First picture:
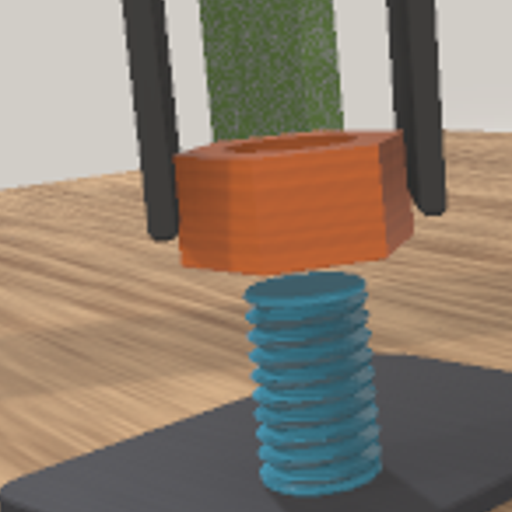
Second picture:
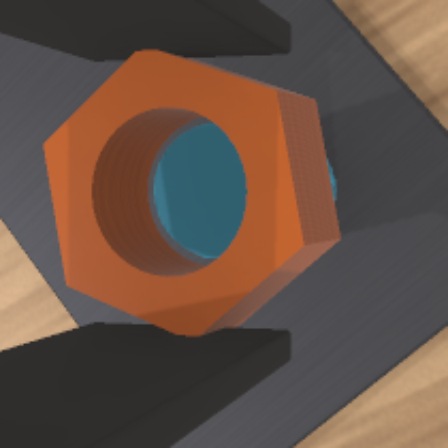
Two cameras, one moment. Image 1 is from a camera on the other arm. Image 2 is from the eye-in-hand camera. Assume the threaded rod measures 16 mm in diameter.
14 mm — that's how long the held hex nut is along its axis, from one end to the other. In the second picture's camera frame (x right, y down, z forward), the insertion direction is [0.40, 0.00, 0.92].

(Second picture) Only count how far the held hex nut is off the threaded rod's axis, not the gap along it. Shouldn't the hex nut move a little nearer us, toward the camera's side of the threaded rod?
No
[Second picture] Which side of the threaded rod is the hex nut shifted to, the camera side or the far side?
The camera side, 2.2 mm.
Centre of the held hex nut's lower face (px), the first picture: (301, 251)
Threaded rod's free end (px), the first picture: (304, 284)
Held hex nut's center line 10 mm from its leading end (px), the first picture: (293, 172)
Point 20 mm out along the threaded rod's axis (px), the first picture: (290, 127)
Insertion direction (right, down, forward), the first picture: [0.08, 0.99, 0.13]
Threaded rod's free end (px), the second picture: (213, 190)
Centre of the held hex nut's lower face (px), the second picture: (216, 191)
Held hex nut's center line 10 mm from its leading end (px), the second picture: (181, 191)
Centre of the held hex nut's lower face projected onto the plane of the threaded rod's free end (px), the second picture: (231, 191)
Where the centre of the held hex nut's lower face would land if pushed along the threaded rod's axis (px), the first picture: (304, 287)
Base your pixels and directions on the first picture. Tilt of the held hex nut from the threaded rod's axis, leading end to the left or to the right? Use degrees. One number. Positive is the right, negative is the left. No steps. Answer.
0
